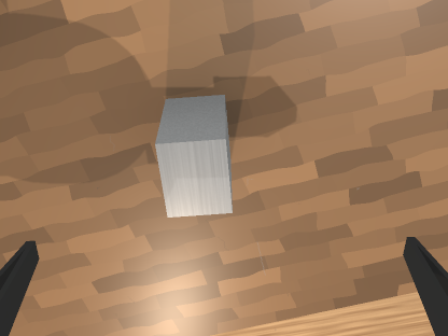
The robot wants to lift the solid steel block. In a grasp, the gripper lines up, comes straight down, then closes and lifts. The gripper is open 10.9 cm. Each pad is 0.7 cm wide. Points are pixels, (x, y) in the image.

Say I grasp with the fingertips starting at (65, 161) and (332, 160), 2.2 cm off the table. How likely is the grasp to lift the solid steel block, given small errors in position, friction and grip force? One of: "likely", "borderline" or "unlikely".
likely
